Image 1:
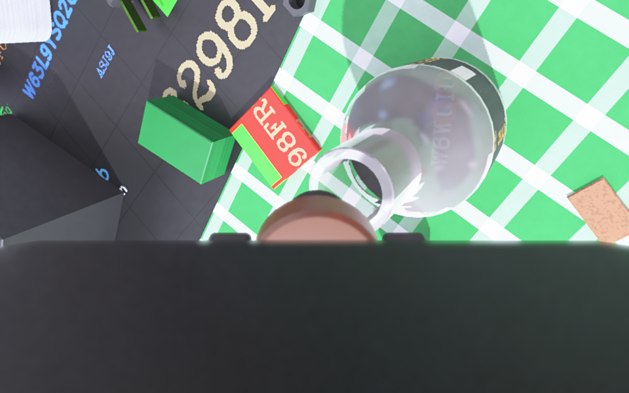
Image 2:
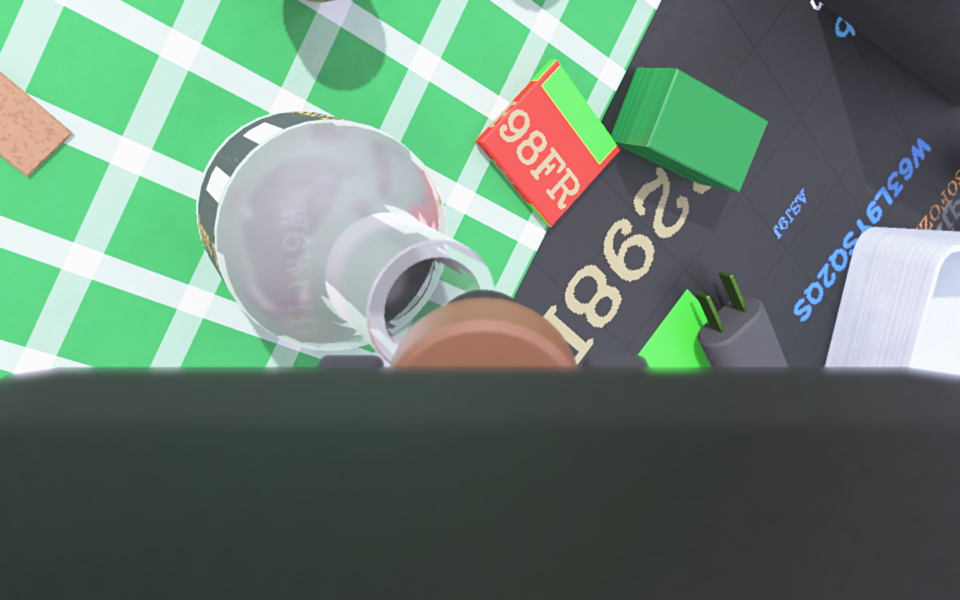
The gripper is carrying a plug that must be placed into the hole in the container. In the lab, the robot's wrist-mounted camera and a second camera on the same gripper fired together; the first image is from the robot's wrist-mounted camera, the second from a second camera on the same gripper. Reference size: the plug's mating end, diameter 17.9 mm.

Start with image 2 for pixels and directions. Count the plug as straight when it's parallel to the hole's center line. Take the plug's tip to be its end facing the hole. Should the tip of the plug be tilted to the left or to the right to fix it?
The tip should be tilted to the left.
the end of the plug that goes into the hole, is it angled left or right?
right
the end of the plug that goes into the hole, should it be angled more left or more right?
left
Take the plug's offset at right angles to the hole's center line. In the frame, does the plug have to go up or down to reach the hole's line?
It has to go down in the frame.
